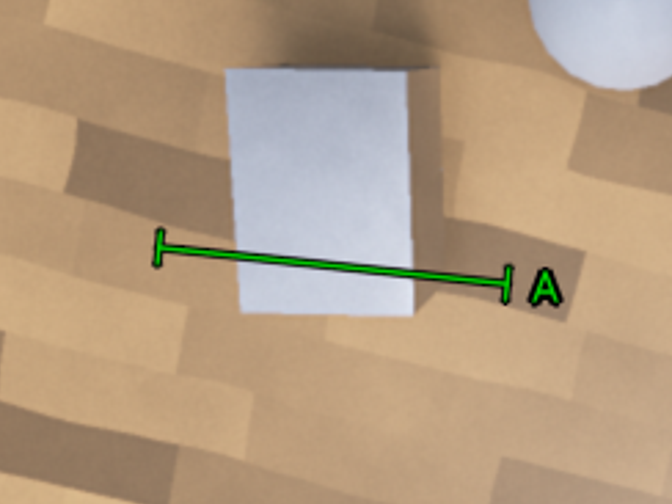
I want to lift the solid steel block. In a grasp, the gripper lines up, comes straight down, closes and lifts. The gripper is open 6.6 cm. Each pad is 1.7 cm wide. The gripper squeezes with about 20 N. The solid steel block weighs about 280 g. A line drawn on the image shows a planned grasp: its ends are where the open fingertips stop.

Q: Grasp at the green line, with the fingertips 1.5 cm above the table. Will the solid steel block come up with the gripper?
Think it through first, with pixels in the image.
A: Open fingertips: (158, 247) and (507, 284)
Way in: clear.
The fingers overlap it by 1.2 cm from their tips.
Width at the pads: 3.0 cm
Once gripped, the pads press on it head-on.
Weight: about 280 g
Center of mass: (344, 184), 1.7 cm horizontally from the middle of where it's gripped
The pads can hold that.
Answer: Yes
